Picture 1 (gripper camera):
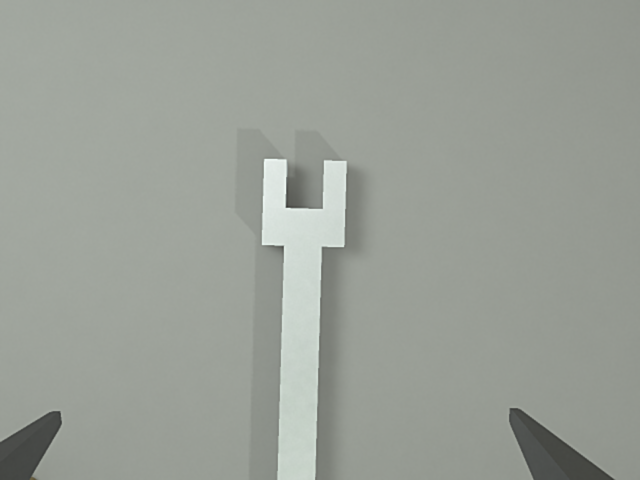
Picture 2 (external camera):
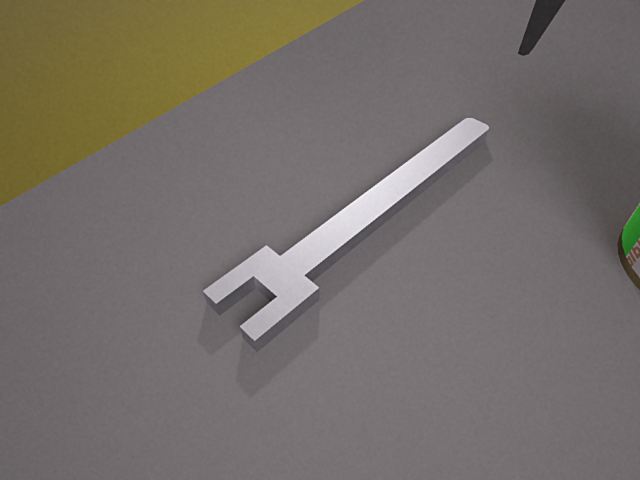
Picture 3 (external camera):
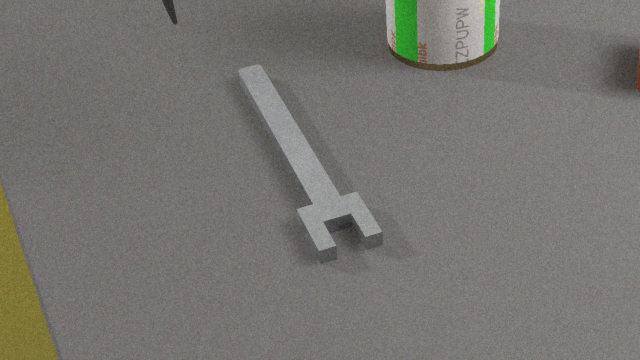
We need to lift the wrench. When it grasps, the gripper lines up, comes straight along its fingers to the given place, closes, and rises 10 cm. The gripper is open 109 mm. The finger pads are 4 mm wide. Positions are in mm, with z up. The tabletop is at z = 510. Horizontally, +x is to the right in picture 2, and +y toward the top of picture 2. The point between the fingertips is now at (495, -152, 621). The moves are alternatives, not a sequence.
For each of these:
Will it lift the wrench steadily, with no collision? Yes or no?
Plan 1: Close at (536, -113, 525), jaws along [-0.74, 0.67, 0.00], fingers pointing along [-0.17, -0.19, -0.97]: No
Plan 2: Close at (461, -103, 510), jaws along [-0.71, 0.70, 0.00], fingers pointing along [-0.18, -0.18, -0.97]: No
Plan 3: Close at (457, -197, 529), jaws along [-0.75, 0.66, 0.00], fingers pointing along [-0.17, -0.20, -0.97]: No
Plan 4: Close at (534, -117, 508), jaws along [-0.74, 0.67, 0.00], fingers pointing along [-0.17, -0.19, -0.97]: No
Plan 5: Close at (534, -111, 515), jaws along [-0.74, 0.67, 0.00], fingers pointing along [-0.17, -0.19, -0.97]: Yes
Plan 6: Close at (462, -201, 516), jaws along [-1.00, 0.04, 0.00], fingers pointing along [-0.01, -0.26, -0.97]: No
